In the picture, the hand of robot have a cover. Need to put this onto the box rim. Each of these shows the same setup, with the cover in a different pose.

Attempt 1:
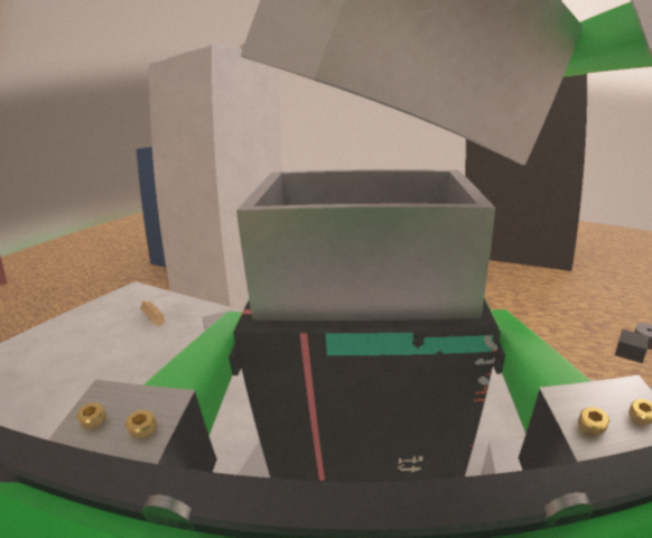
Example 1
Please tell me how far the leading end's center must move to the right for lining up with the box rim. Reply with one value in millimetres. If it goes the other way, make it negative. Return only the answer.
-4
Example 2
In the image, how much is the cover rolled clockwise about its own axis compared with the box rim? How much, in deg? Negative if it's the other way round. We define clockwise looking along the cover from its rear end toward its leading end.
-33.3
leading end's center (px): [386, 105]
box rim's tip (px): [365, 184]
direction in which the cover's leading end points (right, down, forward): [-0.35, 0.85, 0.39]
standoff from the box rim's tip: 14 mm

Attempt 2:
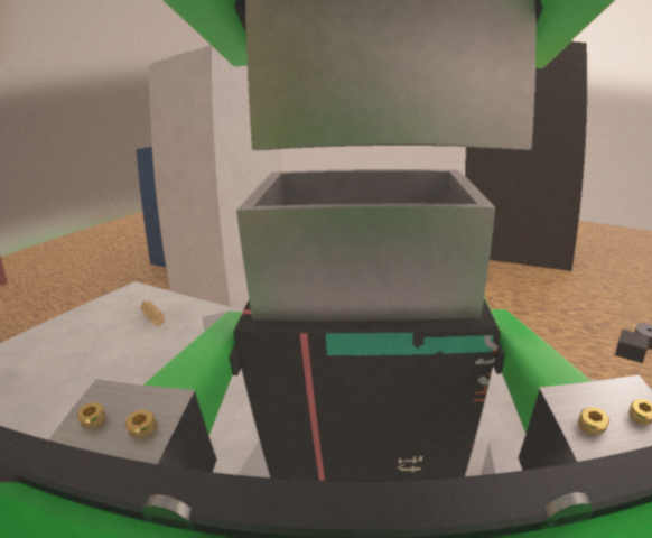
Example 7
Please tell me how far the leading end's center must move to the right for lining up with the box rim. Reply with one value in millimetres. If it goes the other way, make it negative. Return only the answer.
-4
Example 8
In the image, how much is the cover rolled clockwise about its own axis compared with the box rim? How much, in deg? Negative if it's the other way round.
-4.6
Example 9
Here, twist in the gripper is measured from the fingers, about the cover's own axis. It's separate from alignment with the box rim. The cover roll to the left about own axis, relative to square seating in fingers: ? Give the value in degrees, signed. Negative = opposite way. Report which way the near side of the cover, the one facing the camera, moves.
-7.1
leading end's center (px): [385, 136]
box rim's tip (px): [365, 184]
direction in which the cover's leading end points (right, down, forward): [0.01, 0.91, 0.41]
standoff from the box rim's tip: 8 mm

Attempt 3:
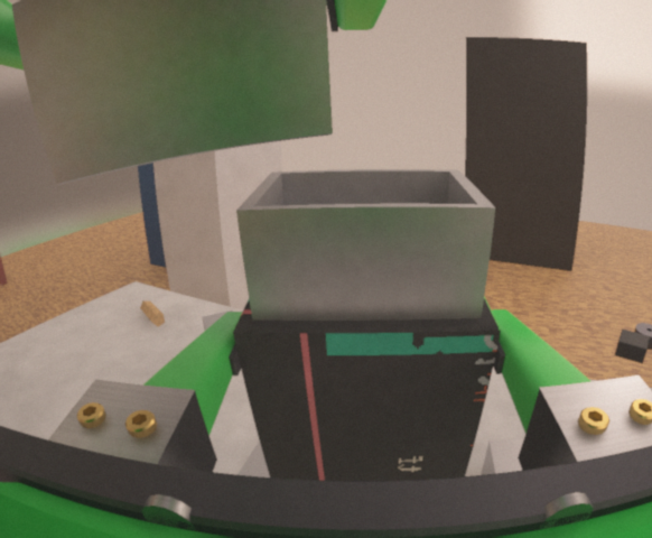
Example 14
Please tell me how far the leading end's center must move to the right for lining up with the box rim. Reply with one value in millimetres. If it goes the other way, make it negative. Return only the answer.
+29
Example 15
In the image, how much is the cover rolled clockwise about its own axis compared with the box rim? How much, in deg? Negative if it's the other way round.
-13.0
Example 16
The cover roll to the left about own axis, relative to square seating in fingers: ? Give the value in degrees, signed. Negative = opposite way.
-13.0
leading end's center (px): [198, 127]
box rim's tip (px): [365, 184]
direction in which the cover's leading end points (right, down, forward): [0.02, 0.79, 0.61]
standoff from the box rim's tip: 12 mm

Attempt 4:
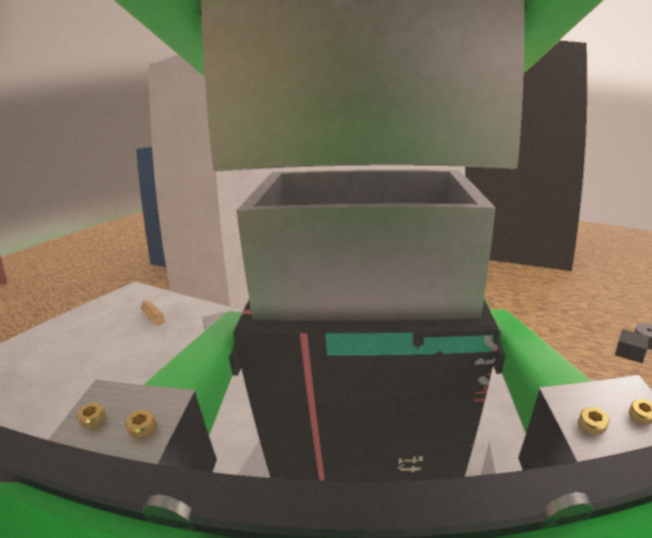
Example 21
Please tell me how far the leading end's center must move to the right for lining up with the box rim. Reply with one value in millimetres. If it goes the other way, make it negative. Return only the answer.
0
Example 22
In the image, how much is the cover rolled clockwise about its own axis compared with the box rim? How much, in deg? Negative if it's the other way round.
0.0
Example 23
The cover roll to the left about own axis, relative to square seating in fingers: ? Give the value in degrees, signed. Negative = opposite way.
0.0
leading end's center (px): [365, 148]
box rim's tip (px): [365, 184]
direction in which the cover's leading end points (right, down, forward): [0.02, 0.90, 0.44]
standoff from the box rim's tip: 7 mm

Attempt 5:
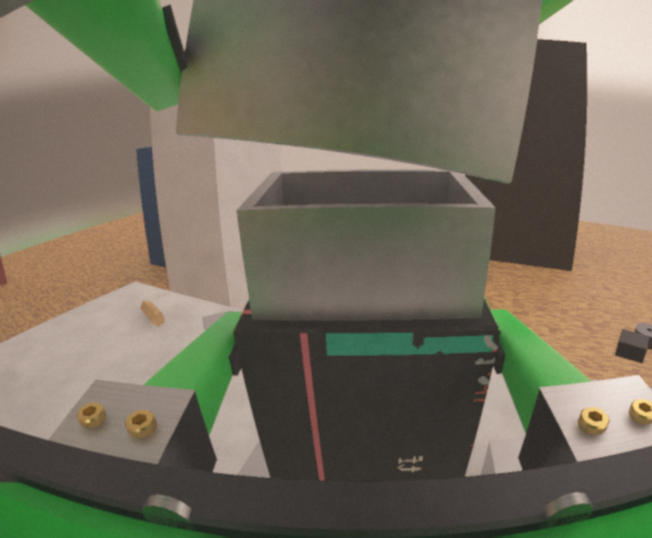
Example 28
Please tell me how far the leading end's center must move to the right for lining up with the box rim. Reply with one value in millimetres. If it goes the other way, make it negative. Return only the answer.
+3
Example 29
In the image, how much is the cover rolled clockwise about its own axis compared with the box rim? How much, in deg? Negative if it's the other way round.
+0.6
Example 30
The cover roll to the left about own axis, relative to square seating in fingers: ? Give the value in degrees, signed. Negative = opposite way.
+20.8
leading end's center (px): [346, 146]
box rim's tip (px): [365, 184]
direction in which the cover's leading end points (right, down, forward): [-0.15, 0.93, 0.35]
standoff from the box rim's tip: 8 mm

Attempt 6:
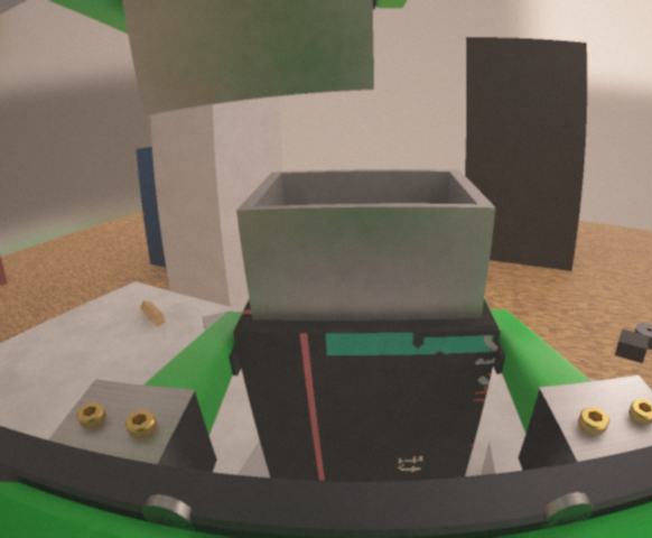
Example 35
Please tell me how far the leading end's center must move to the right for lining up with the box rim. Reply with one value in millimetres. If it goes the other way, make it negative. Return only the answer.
+18
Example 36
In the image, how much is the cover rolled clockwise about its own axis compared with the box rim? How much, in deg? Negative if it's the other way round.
-5.2
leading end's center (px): [264, 82]
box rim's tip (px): [365, 184]
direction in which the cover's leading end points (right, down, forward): [0.03, 0.78, 0.62]
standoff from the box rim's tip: 19 mm

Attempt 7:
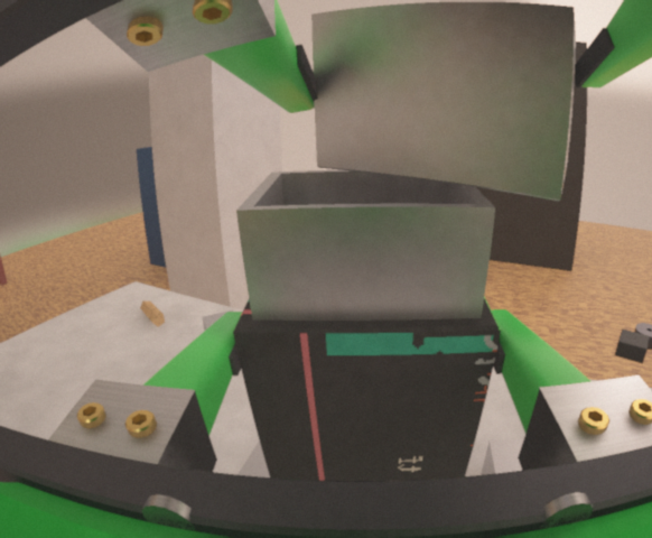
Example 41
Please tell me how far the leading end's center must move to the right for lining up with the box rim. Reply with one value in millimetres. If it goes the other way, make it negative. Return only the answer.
-16
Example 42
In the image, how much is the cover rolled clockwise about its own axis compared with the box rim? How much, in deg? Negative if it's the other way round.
+28.9
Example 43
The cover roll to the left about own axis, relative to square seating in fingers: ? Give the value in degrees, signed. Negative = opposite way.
+28.6
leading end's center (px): [453, 164]
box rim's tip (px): [365, 184]
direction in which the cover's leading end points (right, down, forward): [0.02, 0.90, 0.44]
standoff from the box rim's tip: 2 mm

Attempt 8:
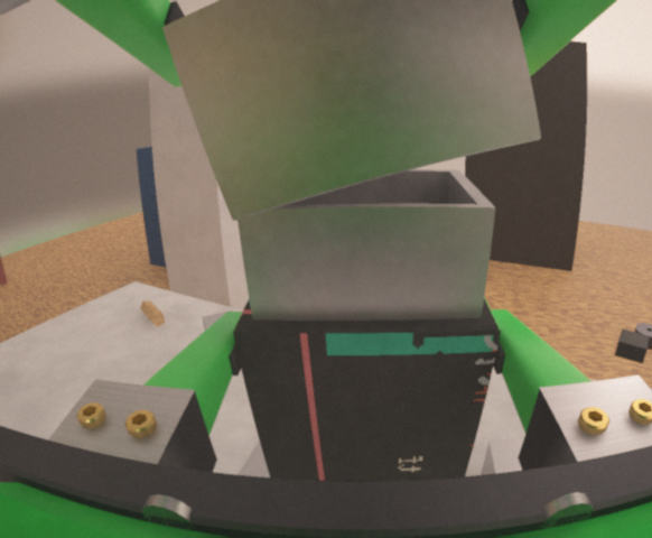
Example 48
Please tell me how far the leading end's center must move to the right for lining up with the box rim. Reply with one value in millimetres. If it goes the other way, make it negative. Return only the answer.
-3
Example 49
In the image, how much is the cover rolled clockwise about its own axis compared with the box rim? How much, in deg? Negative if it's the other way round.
0.0
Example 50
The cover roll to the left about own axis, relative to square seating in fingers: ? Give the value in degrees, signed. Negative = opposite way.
0.0
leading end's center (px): [380, 155]
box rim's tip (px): [365, 184]
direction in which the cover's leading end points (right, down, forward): [0.28, 0.86, 0.42]
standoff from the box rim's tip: 6 mm
